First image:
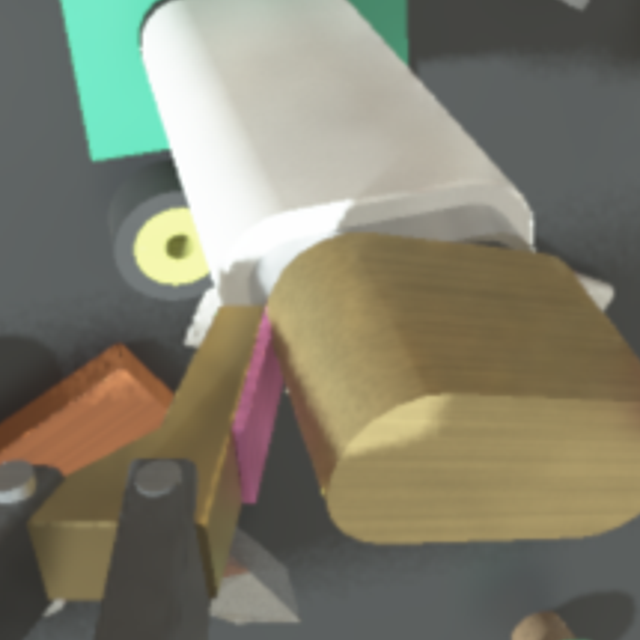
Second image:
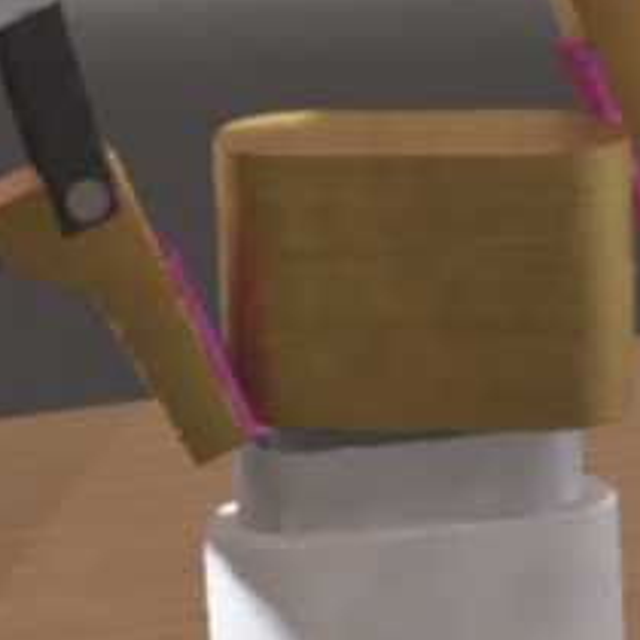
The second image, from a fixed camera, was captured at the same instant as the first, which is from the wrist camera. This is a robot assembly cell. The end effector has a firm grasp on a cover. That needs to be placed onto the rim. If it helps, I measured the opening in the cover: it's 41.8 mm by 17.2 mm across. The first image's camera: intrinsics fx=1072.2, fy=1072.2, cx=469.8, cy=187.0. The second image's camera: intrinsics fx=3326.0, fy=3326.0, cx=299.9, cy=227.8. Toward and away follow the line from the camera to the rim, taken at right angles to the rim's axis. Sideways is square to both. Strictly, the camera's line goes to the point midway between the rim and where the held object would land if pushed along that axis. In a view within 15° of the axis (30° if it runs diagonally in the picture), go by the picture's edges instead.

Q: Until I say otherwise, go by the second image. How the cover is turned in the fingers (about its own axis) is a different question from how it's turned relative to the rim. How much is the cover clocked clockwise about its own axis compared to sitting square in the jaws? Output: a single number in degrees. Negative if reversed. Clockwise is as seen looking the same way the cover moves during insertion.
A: 22
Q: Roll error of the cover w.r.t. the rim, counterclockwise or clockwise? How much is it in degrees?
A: 21° clockwise
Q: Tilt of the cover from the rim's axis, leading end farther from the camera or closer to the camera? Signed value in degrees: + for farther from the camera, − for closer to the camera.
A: 5
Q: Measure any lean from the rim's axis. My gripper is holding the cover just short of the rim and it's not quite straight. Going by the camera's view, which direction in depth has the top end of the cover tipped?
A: Toward the camera
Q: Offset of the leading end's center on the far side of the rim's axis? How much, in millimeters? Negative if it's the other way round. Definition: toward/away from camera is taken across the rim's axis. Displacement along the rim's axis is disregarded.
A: 0.3
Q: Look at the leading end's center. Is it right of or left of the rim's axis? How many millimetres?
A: 2.8 mm right
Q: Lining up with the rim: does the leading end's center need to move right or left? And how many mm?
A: 2.8 mm left
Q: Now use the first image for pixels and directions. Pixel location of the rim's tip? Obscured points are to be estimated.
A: (404, 298)
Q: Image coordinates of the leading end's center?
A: (430, 307)
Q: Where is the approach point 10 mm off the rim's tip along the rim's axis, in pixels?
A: (427, 338)
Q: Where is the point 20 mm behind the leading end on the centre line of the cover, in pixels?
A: (483, 404)
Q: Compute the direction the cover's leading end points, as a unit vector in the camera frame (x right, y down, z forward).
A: [-0.36, -0.51, 0.78]
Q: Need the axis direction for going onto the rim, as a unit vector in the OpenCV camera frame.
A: [-0.36, -0.44, 0.82]
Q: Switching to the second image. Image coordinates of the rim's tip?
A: (406, 428)
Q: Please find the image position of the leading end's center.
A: (429, 402)
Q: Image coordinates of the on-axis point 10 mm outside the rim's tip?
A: (401, 342)
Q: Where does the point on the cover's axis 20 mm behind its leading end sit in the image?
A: (424, 232)
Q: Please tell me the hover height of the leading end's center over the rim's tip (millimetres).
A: 2.8
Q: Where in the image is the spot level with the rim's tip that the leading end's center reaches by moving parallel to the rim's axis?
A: (431, 426)
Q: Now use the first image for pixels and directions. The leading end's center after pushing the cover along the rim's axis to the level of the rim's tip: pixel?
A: (423, 296)
